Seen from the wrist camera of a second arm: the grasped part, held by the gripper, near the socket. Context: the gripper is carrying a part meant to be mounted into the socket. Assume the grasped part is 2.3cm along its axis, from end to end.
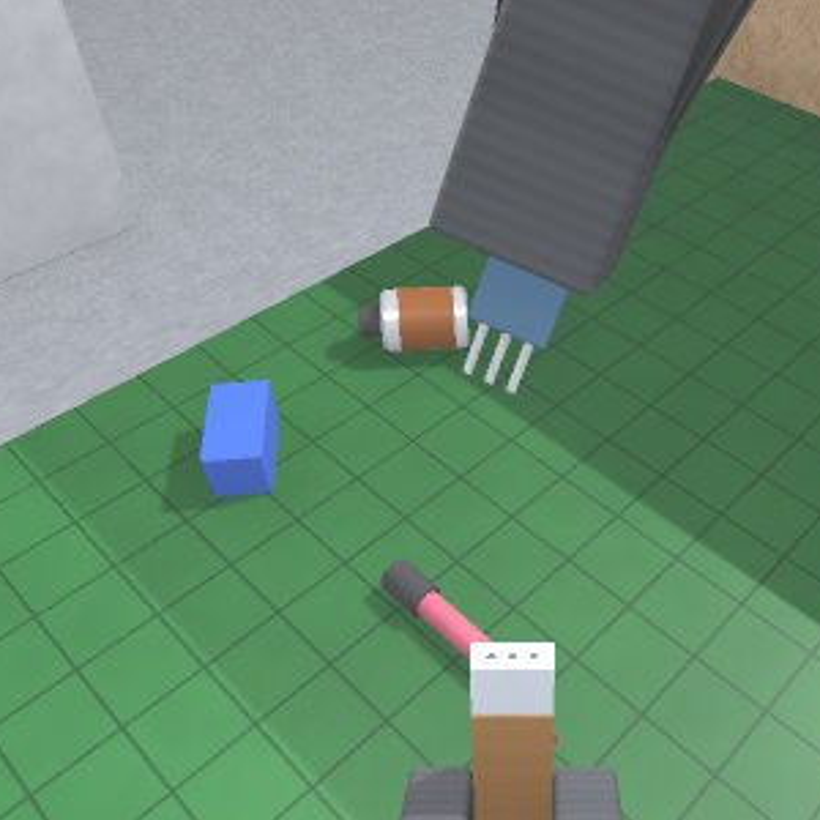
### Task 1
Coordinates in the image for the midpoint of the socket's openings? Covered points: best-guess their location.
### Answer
[512, 655]
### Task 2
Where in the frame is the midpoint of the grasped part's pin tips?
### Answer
[488, 381]
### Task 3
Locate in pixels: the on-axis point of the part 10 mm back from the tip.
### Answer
[522, 295]
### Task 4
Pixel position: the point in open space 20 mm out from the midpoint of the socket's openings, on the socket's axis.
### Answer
[511, 509]
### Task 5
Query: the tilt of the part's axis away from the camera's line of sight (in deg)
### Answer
72
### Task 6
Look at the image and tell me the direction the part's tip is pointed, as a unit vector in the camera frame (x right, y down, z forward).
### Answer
[-0.37, 0.87, 0.34]
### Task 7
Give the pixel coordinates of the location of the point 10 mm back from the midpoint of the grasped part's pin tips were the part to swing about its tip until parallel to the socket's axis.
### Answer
[487, 289]
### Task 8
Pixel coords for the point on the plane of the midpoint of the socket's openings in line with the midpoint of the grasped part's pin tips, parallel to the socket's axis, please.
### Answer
[493, 655]
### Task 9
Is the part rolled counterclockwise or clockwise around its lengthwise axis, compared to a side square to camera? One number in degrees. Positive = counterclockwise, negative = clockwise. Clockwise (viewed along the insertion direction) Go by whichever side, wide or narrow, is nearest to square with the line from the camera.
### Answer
-7
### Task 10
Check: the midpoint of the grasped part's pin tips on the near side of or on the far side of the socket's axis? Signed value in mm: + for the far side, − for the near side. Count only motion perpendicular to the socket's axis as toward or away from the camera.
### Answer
0
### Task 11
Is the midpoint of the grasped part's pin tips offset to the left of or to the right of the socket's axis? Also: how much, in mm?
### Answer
2 mm left
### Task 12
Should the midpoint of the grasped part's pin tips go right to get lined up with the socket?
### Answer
Yes
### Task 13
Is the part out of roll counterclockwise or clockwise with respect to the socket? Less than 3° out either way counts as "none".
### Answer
Clockwise
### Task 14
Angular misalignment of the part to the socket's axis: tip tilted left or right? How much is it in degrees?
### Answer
21° left
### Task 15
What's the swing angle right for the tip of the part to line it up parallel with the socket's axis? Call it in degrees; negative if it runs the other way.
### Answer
+21
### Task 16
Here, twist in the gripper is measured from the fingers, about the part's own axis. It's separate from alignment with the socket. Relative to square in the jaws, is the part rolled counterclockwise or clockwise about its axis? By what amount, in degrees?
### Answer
2° counterclockwise
